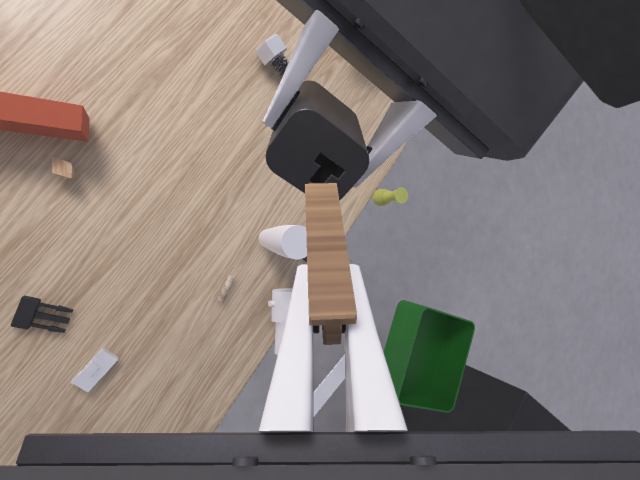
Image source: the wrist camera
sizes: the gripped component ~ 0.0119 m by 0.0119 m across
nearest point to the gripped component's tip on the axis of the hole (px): (324, 194)

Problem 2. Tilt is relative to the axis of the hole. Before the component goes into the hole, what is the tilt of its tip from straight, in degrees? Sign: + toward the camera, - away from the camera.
+5°

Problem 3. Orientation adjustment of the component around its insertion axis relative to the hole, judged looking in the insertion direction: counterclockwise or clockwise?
clockwise

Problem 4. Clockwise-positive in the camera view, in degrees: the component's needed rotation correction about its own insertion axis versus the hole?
37°
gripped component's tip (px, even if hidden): (320, 195)
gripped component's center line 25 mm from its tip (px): (324, 236)
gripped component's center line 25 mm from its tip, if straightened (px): (321, 231)
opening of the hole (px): (323, 173)

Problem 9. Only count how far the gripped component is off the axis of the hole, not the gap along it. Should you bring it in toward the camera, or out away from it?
In toward the camera
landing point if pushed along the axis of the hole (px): (320, 175)

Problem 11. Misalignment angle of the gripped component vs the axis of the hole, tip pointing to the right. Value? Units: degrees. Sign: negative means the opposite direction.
-2
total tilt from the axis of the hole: 6 degrees
